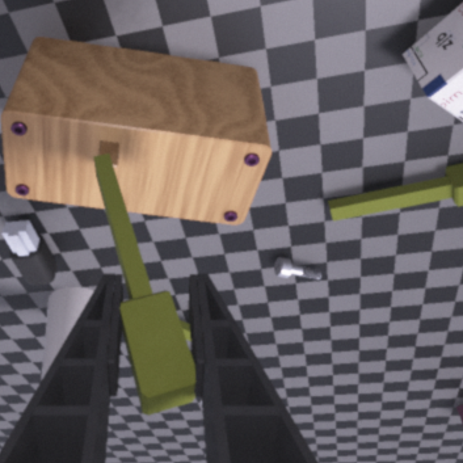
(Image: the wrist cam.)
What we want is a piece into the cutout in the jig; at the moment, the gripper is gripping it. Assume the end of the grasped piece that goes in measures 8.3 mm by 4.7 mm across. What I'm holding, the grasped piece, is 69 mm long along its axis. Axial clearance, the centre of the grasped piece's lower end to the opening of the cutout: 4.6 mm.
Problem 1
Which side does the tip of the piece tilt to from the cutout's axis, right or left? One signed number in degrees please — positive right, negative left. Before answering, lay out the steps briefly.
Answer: Tip at (102, 164)
50 mm back along its center line: (146, 316)
If it were straight, that would be at (75, 321)
The difference has a component of 70.2 px right
At about 4.42 px/mm, that's 70.2 / 4.42 = 15.9 mm
Its tail end leans asin(15.9 / 50) = 19° that way, so its tip points left
So: -19
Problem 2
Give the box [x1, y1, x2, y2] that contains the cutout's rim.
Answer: [97, 141, 119, 166]
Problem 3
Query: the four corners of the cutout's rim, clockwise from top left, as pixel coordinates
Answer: (99, 141), (119, 143), (116, 166), (97, 163)
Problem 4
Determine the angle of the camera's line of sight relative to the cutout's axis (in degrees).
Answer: 44
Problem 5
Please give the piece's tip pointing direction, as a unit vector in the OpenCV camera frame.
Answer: [-0.28, -0.66, 0.70]
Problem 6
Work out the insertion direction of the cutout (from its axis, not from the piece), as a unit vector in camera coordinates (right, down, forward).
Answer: [0.04, -0.67, 0.74]
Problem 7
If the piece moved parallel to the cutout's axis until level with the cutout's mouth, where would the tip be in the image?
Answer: (104, 154)
